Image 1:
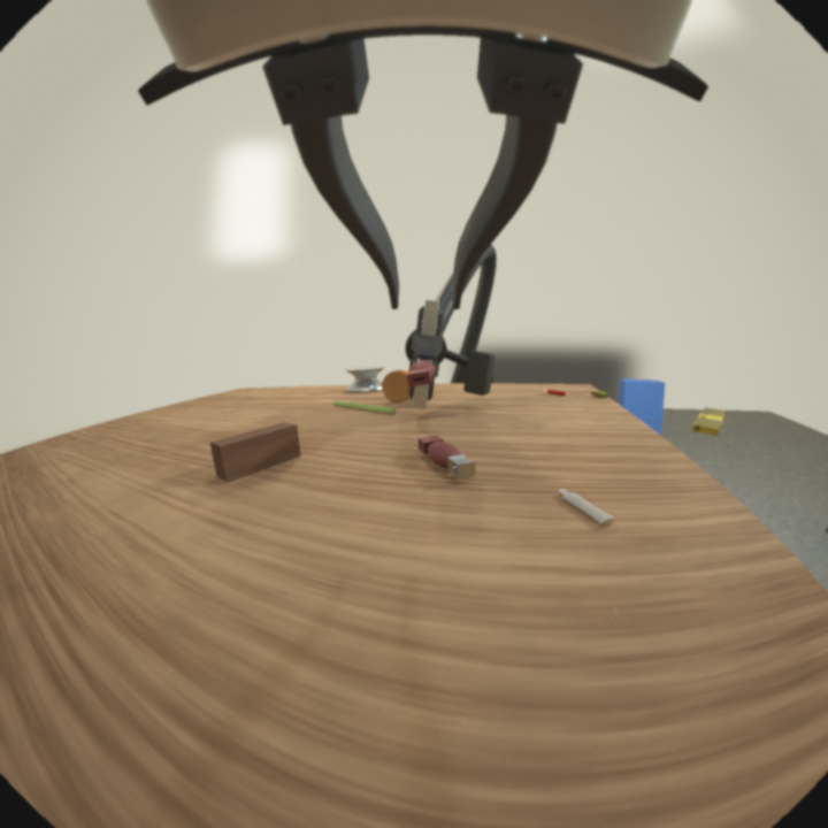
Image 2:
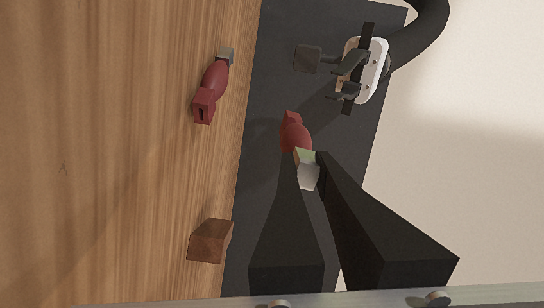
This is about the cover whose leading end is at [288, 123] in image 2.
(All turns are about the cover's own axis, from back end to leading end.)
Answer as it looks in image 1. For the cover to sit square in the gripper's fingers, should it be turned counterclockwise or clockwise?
clockwise
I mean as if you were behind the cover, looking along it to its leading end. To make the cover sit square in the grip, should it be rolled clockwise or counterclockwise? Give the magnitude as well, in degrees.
counterclockwise, 16.8°
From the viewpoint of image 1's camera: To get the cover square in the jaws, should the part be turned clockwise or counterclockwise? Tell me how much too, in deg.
clockwise, 16.8°
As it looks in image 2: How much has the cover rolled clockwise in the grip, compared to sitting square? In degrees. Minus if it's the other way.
+16.8
